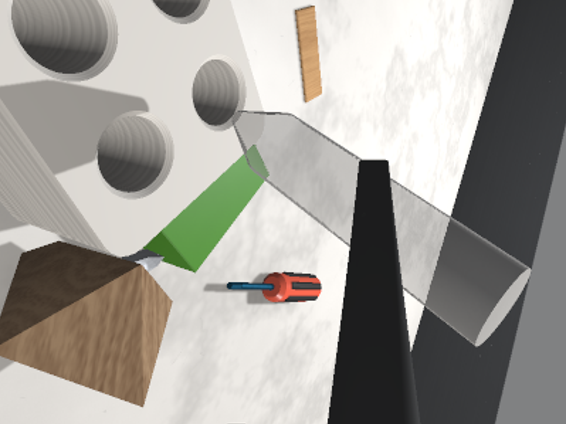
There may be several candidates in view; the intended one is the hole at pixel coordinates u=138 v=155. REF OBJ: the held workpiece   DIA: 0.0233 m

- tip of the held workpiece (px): (238, 118)
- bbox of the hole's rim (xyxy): [101, 116, 169, 193]
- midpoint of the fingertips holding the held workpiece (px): (373, 209)
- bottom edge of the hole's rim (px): (131, 193)
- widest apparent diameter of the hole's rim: 78 px
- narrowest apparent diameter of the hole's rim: 67 px
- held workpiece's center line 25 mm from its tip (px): (283, 150)
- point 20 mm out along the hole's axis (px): (182, 165)
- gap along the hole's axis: 22.4 mm
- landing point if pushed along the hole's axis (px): (191, 110)
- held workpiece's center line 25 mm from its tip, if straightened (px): (297, 128)
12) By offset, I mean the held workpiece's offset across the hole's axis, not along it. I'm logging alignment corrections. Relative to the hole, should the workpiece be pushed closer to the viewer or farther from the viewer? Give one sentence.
It should be pushed closer to the viewer.
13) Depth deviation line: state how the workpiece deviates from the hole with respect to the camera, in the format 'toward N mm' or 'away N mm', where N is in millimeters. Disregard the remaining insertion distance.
away 19.7 mm
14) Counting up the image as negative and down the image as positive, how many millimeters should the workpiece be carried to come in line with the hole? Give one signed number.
+19.5 mm
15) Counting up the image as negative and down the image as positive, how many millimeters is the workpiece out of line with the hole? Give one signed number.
-19.5 mm
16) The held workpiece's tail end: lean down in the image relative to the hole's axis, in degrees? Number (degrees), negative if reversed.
19
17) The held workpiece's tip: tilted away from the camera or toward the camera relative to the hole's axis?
away
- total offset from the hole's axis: 27.7 mm
